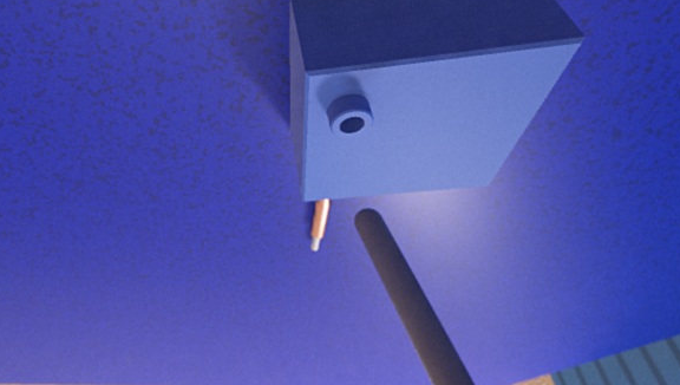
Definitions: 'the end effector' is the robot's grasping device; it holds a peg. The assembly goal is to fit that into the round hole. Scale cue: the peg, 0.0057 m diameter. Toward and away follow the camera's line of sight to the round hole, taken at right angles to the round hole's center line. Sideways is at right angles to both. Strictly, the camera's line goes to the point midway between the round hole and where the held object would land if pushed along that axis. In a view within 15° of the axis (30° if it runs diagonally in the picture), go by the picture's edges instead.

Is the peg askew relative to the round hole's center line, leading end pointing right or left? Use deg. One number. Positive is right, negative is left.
-11
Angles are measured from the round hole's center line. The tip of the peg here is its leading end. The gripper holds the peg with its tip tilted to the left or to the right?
The tip is tilted to the left.
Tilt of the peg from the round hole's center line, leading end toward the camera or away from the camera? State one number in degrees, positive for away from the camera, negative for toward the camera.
+3
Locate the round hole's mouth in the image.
[352, 125]
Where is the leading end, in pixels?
[362, 211]
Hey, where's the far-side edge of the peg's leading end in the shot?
[363, 214]
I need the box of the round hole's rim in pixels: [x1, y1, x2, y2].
[339, 116, 364, 133]
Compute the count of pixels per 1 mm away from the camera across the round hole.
2.6
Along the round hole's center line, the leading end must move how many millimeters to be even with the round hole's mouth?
24.3 mm
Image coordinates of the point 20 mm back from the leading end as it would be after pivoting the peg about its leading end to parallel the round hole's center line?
[386, 305]
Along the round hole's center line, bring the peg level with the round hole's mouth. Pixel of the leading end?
[341, 125]
